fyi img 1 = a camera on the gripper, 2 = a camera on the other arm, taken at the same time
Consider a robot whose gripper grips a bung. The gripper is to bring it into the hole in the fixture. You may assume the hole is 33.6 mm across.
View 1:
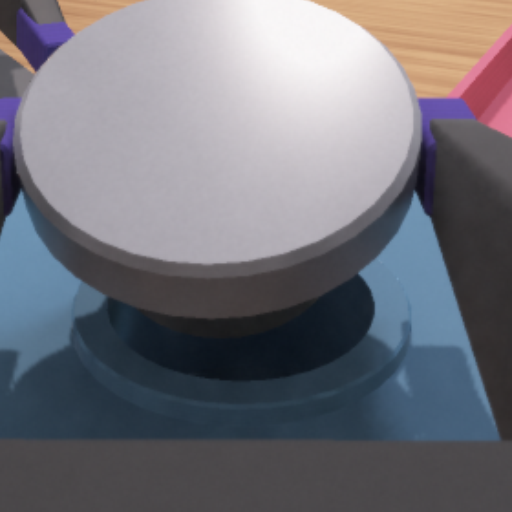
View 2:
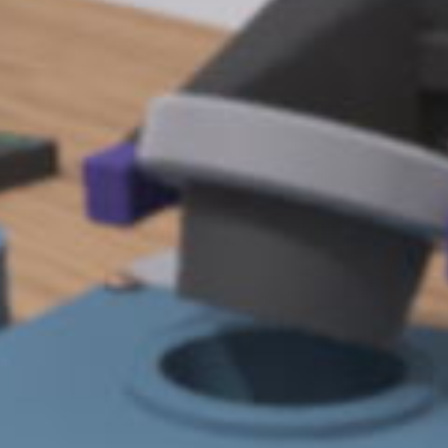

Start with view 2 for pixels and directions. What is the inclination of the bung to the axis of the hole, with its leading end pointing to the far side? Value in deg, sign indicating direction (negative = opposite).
-17.2
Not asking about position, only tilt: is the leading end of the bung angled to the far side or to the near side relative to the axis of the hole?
Near side
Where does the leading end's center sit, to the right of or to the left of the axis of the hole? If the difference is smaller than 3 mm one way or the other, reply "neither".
neither
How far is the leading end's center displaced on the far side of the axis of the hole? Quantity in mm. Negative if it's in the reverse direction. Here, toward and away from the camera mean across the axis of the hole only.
-3.8
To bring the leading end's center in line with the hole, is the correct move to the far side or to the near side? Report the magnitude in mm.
Far side, 3.8 mm
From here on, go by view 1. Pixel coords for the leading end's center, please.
(223, 241)
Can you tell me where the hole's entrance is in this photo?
(240, 300)
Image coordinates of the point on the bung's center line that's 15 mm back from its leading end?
(218, 159)
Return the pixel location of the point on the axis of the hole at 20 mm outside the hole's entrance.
(240, 157)
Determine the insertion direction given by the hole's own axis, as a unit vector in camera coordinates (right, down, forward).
[0.02, 0.91, 0.41]
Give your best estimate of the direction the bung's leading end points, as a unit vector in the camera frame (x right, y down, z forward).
[0.05, 0.71, 0.71]
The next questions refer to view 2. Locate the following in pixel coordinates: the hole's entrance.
(283, 365)
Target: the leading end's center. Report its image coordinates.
(285, 325)
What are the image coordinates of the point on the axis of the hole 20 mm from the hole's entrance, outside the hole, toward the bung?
(286, 215)
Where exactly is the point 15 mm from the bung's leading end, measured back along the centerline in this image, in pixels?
(312, 209)
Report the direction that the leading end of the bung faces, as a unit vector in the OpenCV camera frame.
[-0.24, 0.96, 0.16]
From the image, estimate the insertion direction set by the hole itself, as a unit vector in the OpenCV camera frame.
[-0.04, 0.89, 0.46]
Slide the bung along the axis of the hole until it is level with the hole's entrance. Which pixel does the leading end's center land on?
(284, 374)
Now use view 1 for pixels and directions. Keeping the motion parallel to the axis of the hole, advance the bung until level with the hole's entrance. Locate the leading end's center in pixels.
(224, 286)
